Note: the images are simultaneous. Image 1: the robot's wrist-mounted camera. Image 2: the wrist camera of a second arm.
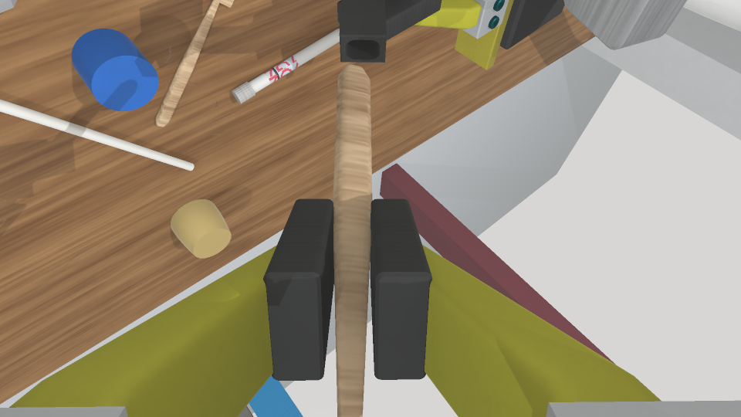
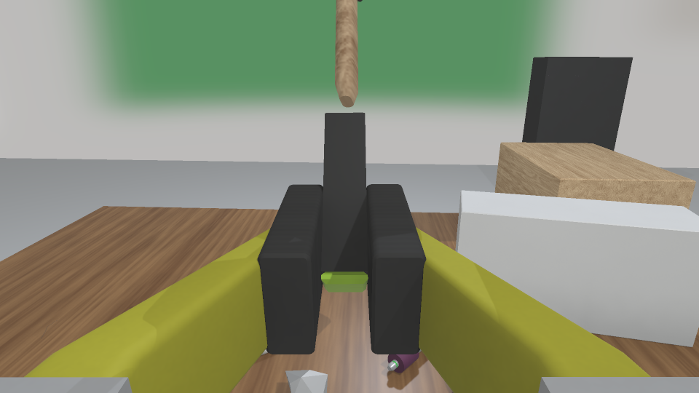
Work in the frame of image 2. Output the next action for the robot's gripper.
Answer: Roll the held handle 15.8° anticlockwise, as seen from its back end. Move the held handle 2 mm toward the viewer. Then push it straight in.
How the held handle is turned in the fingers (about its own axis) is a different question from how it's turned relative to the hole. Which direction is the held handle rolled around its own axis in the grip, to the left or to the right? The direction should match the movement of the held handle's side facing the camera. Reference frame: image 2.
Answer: left
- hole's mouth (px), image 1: [362, 50]
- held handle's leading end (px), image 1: [354, 69]
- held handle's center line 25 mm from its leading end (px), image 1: [353, 140]
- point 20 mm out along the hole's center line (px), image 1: [363, 101]
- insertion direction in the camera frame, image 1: [-0.01, -0.84, 0.54]
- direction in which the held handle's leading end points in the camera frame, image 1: [-0.01, -0.84, 0.54]
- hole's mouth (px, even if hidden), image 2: [345, 126]
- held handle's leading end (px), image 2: [346, 101]
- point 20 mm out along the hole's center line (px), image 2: [345, 58]
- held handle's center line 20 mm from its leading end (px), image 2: [346, 38]
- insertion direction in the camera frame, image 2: [0.00, 0.93, -0.36]
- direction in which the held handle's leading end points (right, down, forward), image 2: [0.00, 0.93, -0.36]
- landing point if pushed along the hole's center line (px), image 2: [346, 131]
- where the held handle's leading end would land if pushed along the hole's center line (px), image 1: [354, 49]
